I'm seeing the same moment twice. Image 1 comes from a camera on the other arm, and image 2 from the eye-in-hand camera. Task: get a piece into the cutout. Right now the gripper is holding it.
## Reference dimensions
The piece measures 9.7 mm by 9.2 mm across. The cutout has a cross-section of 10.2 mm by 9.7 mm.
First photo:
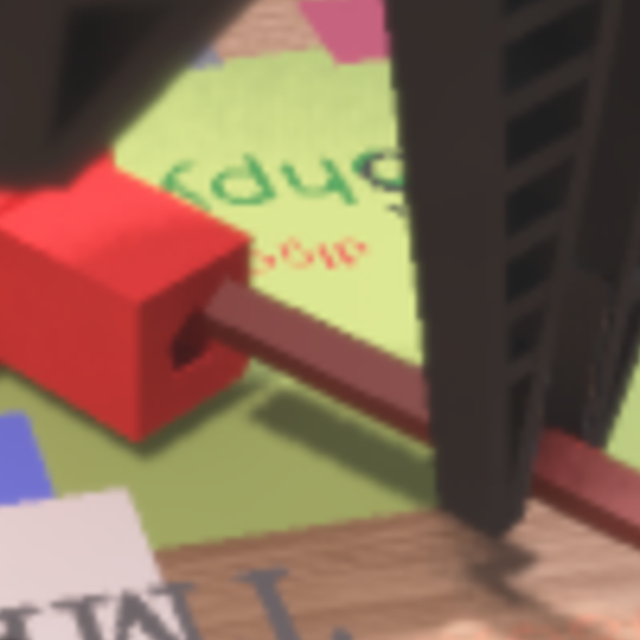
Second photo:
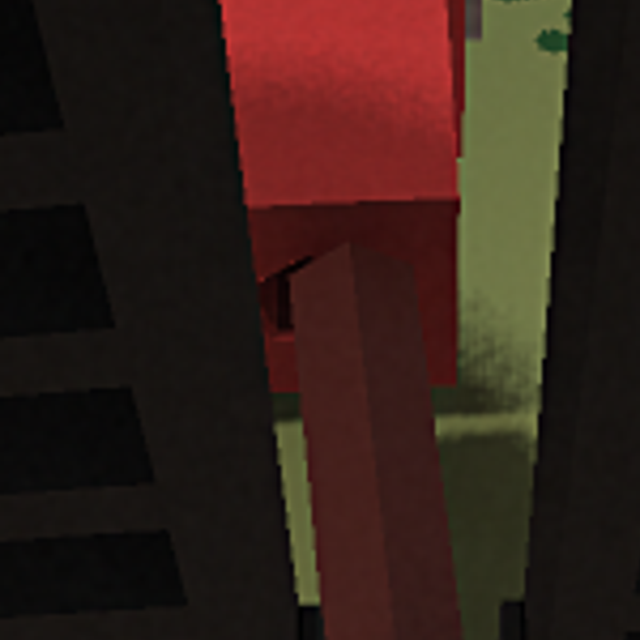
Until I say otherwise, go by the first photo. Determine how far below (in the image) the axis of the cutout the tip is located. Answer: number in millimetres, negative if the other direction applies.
-6.2
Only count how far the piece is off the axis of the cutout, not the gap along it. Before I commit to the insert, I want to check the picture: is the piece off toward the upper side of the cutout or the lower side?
It's off toward the upper side in the picture.
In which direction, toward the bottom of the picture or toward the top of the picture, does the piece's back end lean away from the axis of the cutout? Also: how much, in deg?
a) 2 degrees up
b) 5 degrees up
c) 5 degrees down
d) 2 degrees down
a
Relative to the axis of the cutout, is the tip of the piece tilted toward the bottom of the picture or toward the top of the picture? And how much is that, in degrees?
2 degrees down
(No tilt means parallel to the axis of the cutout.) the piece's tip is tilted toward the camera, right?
yes
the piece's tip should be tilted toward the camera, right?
no
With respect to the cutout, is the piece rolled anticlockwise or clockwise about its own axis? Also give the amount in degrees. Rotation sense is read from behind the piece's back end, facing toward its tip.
0 degrees
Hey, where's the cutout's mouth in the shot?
x=195, y=340
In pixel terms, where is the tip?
x=225, y=307
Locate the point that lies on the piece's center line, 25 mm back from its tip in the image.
x=367, y=375
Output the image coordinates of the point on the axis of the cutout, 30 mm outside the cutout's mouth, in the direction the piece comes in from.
x=354, y=428
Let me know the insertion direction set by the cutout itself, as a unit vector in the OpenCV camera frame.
[-0.66, -0.45, 0.60]
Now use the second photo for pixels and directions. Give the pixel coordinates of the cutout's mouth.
x=311, y=302
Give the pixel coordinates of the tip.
x=351, y=282
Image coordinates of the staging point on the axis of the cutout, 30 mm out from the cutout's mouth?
x=315, y=607
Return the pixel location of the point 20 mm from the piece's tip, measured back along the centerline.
x=374, y=484
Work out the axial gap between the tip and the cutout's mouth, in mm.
2.5
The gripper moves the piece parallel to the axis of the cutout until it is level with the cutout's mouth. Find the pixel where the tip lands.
x=351, y=259
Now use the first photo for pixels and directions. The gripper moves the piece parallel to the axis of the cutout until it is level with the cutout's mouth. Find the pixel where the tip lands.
x=212, y=300
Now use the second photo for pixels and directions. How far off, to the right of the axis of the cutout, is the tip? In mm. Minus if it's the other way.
+3.2
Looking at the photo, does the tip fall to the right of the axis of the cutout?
Yes
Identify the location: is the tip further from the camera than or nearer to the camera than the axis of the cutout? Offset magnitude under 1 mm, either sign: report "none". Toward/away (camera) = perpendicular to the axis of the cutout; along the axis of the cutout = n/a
Nearer
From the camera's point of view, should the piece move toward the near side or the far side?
Toward the far side.
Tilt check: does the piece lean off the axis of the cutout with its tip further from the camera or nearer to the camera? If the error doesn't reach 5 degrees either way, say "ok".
ok
